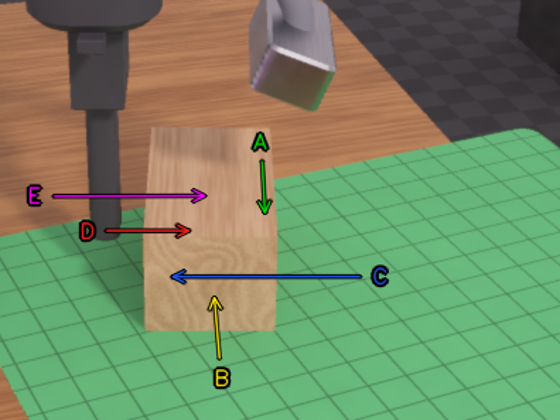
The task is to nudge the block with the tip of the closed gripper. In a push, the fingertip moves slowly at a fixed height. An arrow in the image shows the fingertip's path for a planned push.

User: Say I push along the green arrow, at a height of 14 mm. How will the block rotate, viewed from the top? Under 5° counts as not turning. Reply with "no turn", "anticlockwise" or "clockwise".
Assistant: clockwise
